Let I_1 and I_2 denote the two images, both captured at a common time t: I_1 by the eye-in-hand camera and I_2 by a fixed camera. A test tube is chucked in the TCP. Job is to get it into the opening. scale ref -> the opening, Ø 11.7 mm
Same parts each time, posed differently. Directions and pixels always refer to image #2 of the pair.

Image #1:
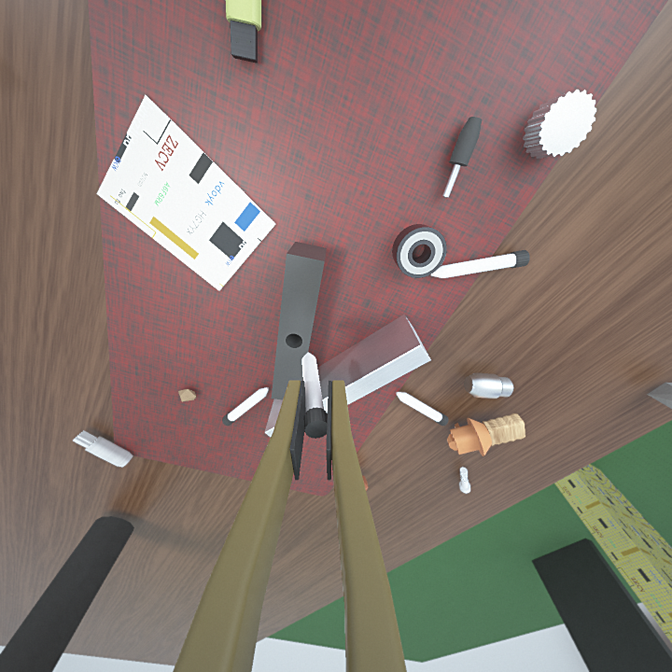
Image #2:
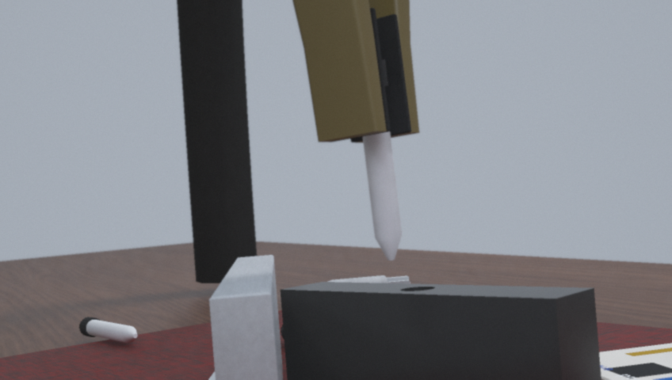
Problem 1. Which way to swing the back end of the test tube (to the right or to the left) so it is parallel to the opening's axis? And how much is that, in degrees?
right, 2.1°
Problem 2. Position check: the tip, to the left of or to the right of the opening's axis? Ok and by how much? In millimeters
left, 7.9 mm
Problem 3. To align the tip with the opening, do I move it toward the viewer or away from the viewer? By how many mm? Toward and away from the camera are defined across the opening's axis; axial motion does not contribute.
away, 7.7 mm
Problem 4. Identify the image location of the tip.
[391, 259]

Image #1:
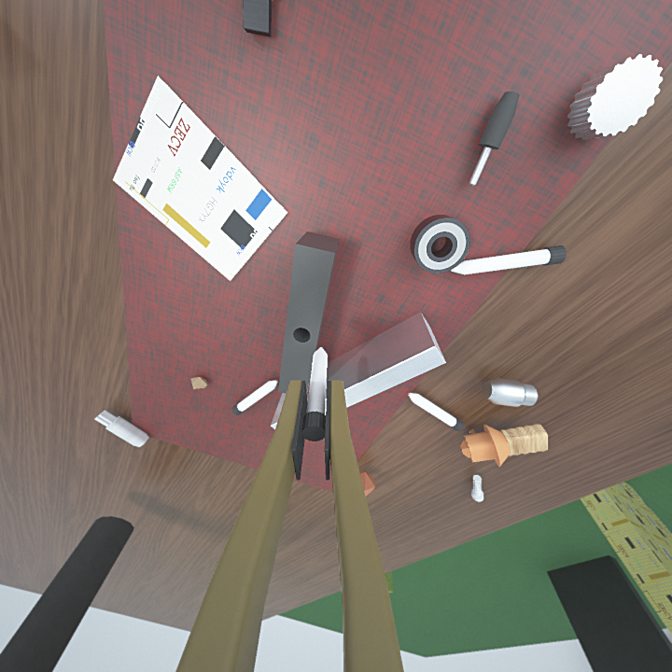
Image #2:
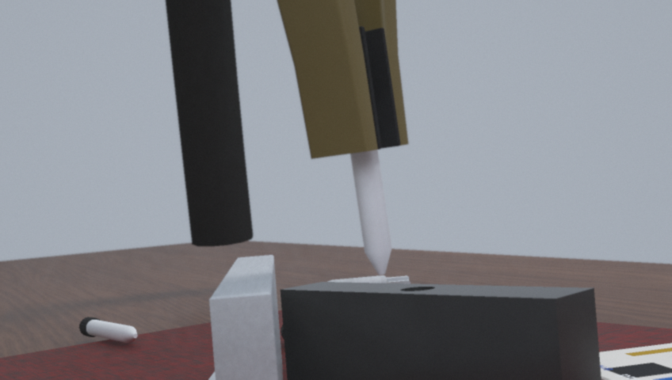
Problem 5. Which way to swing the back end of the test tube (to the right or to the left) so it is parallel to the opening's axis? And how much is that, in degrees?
right, 3.7°
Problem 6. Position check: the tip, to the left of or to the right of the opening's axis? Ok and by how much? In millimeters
left, 11.4 mm
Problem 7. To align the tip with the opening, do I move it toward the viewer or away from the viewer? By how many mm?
away, 9.3 mm
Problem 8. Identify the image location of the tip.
[381, 274]

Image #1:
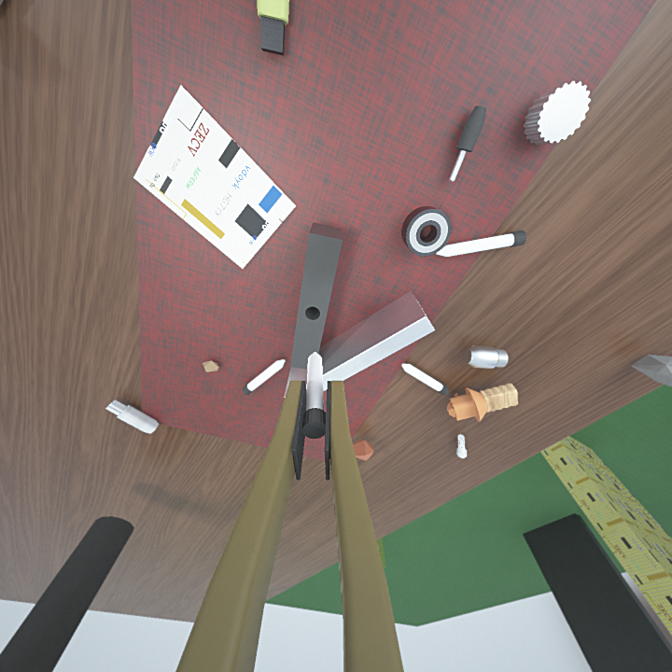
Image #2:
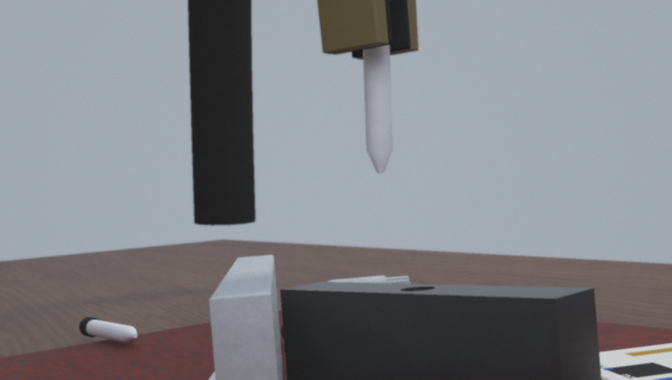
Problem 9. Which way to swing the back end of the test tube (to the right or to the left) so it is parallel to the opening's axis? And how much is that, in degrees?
left, 2.7°
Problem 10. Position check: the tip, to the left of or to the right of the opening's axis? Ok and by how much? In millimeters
left, 9.3 mm
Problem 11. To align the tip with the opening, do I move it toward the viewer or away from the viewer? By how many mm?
toward, 0.5 mm
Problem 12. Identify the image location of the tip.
[380, 173]

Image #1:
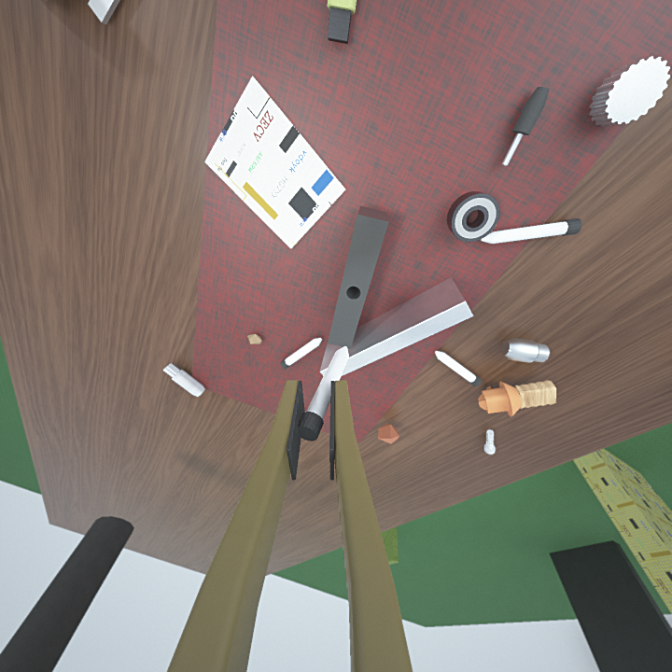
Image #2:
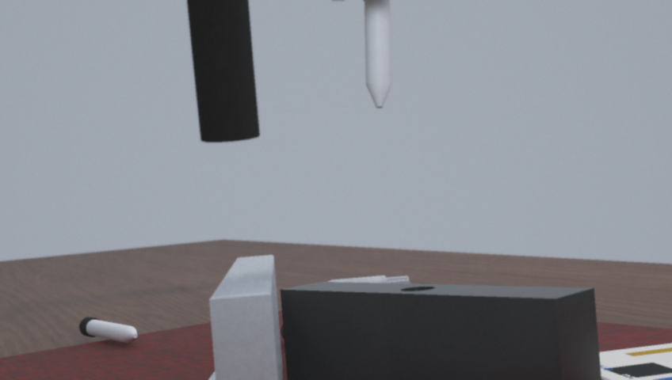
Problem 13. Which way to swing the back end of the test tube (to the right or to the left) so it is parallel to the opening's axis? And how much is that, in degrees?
left, 3.1°
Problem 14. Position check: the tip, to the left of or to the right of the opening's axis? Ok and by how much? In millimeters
left, 8.0 mm
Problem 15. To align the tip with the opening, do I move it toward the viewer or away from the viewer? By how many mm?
toward, 4.3 mm
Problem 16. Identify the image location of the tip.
[379, 107]

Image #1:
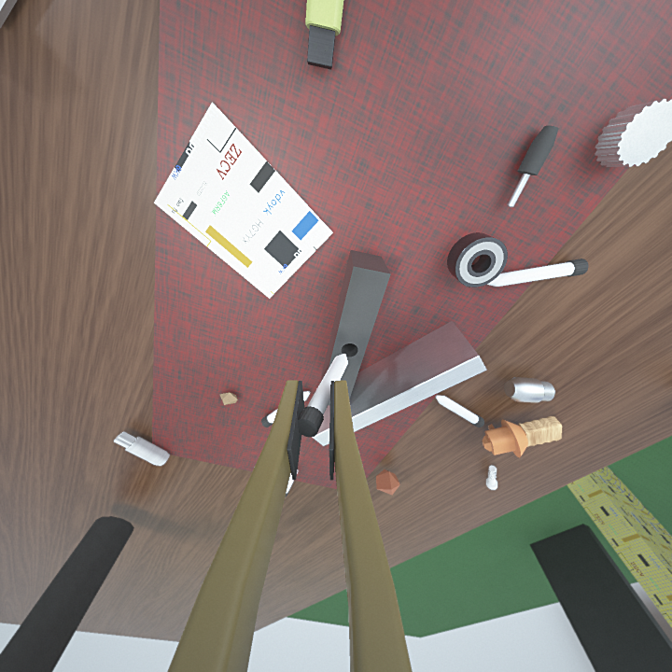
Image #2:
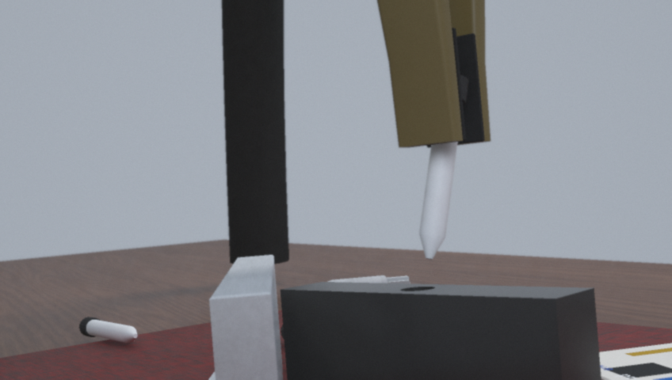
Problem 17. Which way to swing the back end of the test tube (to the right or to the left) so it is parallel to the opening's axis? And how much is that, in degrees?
left, 12.0°
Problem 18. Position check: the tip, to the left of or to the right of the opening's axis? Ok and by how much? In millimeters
right, 4.6 mm
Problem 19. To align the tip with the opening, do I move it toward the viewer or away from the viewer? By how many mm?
toward, 2.1 mm
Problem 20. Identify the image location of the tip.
[429, 258]

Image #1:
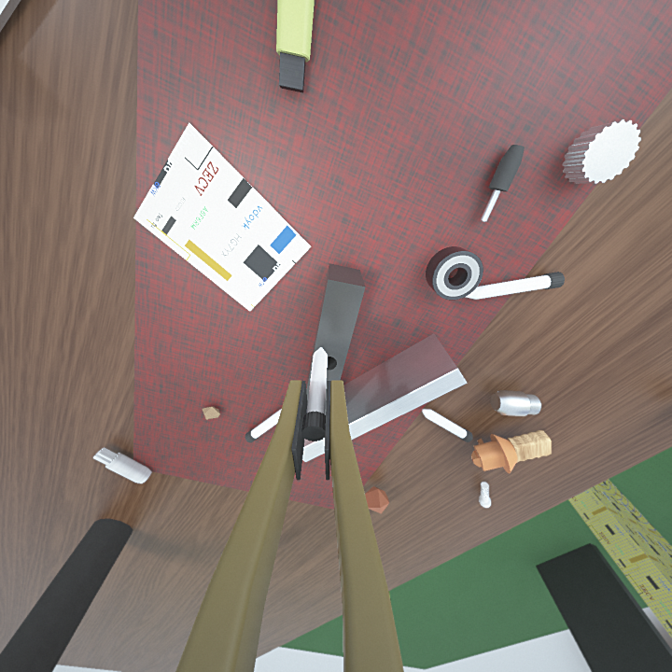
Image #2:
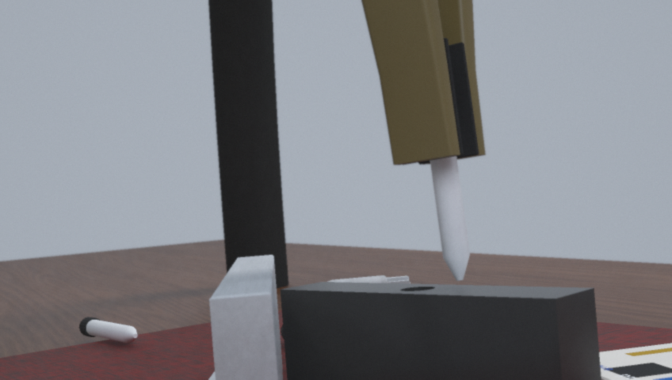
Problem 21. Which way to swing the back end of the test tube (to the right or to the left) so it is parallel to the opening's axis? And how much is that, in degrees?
right, 3.1°
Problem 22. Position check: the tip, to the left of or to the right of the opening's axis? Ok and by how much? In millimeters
right, 14.1 mm
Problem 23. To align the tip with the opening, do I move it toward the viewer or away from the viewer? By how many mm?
away, 1.8 mm
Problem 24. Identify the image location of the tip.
[459, 280]
